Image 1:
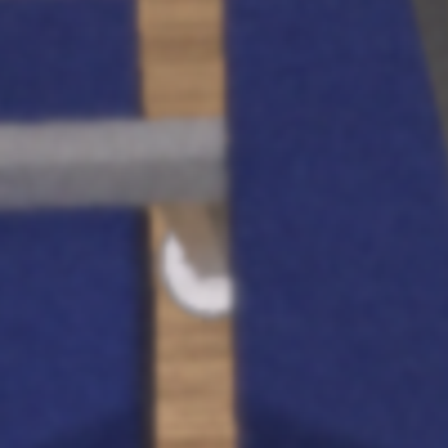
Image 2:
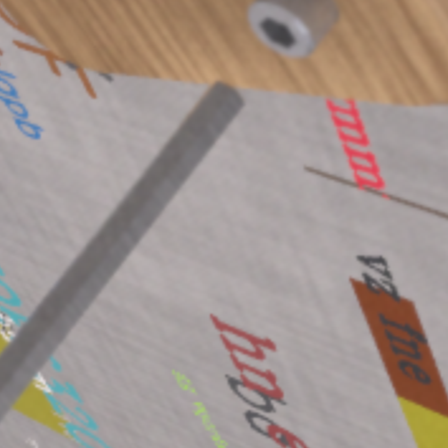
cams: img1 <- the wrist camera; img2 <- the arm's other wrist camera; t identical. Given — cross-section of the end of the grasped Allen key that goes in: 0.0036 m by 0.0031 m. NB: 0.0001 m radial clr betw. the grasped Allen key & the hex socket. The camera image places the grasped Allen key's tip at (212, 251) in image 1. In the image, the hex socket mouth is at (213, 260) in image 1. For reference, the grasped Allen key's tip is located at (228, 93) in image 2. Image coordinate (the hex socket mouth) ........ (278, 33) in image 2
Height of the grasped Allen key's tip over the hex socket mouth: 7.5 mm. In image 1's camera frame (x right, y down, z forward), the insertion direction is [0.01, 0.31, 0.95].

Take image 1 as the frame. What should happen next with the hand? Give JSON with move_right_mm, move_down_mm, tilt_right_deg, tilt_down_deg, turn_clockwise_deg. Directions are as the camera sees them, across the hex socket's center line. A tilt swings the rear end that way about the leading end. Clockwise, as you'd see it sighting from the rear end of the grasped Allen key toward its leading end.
{"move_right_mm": -0.1, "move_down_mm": 0.1, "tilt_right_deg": 0, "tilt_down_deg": 0, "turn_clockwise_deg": 0}
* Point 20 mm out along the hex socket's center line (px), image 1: (207, 240)
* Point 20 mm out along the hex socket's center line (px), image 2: (146, 200)
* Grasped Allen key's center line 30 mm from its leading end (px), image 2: (22, 359)
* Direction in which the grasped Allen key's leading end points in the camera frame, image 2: [0.62, -0.72, 0.32]
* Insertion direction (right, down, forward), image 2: [0.62, -0.72, 0.32]
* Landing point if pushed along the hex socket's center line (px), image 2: (276, 32)
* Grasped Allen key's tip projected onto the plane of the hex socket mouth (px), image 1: (214, 258)
